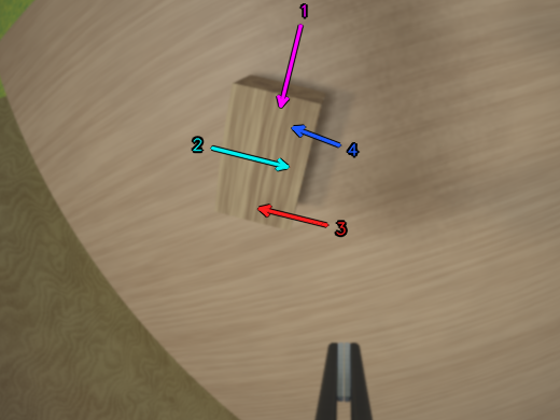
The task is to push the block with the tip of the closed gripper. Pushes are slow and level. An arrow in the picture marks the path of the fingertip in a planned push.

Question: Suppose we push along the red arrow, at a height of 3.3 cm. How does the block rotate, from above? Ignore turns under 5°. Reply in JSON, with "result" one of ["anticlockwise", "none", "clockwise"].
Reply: {"result": "clockwise"}

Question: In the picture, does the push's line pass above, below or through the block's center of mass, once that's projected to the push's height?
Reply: Below it
